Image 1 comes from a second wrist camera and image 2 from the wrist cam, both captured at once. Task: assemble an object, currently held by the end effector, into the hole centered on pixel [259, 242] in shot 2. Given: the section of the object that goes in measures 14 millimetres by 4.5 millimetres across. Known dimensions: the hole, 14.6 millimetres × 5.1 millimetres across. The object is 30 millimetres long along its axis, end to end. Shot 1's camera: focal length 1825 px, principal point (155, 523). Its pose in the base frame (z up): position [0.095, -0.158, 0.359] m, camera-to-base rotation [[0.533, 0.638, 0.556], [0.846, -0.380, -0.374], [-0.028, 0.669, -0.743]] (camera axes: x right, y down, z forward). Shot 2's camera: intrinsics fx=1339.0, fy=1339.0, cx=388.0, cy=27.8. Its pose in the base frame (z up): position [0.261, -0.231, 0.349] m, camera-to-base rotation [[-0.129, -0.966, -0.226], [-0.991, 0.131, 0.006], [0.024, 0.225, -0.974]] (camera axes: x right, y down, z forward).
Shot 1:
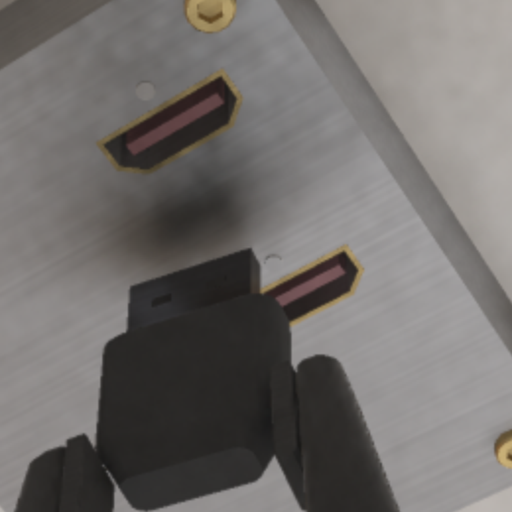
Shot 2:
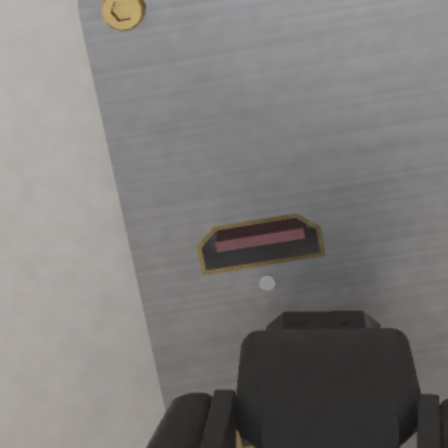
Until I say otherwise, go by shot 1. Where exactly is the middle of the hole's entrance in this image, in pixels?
(298, 296)
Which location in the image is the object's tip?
(198, 280)
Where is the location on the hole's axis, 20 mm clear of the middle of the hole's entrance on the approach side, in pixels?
(304, 408)
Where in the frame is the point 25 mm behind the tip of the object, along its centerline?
(192, 446)
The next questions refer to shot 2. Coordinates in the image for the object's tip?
(323, 327)
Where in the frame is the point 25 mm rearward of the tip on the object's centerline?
(329, 415)
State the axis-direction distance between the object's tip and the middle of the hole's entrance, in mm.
4.8 mm
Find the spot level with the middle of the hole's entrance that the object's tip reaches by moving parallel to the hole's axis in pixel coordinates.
(324, 311)
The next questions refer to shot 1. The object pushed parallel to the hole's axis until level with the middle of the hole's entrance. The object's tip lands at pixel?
(198, 255)
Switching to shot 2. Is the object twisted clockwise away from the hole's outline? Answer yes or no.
Yes
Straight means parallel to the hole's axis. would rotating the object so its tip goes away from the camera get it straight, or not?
no
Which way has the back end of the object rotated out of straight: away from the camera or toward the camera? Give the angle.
Toward the camera, 5°
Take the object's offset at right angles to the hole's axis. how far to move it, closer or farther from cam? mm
closer, 8.3 mm
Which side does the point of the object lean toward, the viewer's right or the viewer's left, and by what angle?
The viewer's left, 2°
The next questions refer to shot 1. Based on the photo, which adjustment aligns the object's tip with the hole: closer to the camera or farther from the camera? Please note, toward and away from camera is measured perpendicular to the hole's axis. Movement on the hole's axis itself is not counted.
farther
